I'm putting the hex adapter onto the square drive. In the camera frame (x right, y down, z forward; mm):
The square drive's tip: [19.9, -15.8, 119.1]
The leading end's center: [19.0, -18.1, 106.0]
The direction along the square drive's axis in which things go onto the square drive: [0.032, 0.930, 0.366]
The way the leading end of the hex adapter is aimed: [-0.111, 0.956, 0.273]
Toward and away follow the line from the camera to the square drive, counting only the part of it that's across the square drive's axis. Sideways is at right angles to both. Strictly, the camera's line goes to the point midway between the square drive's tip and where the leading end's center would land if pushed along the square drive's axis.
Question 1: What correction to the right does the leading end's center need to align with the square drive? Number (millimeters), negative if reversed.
-1.2
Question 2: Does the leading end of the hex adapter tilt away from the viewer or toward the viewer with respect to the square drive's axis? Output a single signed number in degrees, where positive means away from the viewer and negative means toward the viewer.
-7
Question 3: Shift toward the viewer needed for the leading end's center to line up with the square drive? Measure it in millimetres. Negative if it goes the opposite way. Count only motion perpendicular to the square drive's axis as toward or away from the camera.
-11.3
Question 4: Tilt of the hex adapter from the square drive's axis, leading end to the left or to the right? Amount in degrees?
left, 7°
